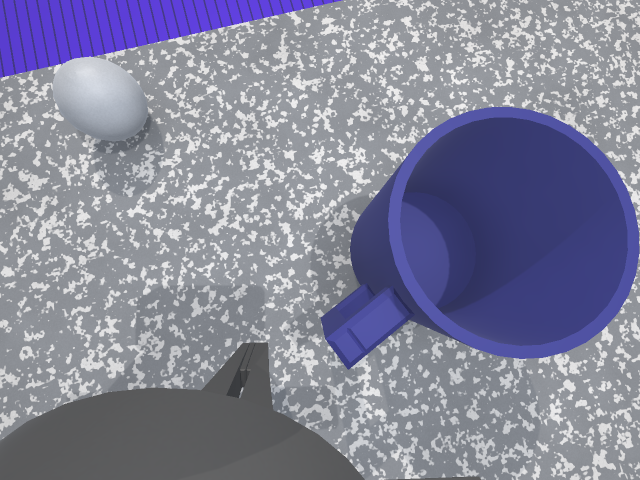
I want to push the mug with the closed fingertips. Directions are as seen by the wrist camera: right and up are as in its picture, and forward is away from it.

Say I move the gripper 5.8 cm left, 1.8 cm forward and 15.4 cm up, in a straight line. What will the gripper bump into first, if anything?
Nothing
